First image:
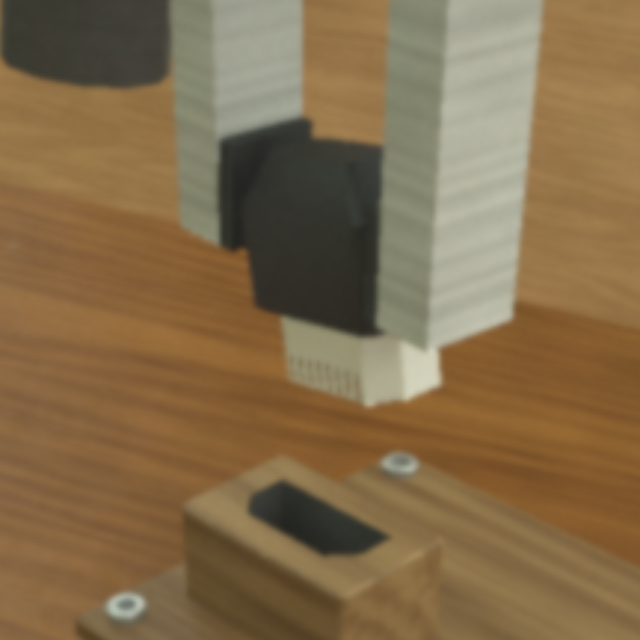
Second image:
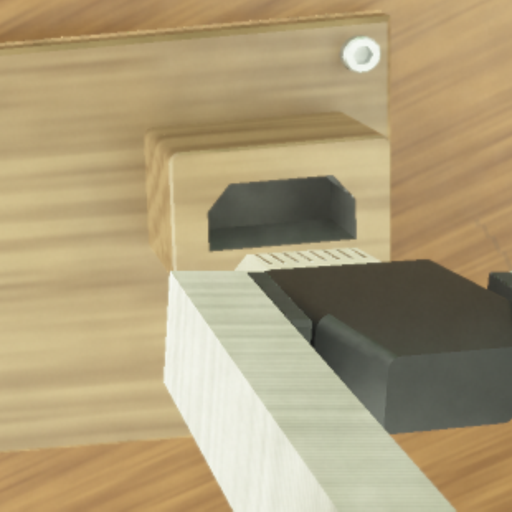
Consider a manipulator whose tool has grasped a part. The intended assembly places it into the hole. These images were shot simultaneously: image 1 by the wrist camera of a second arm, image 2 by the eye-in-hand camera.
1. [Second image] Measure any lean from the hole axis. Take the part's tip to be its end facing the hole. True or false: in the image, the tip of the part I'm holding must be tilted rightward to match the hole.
True
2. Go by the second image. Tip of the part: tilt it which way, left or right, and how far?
10° to the right
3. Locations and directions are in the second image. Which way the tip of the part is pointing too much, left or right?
It points too much to the left.
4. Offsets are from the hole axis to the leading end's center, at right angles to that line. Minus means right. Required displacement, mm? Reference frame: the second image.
-6.2 mm
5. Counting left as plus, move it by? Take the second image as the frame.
-6.2 mm
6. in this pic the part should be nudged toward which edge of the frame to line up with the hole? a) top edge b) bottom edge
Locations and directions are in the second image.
a
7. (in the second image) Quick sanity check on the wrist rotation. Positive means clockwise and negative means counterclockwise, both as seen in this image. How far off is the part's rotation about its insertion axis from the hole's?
5°
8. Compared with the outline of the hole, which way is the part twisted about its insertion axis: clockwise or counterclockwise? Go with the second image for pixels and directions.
It's twisted clockwise.
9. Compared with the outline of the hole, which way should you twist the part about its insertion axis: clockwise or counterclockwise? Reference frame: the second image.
Twist it counterclockwise.
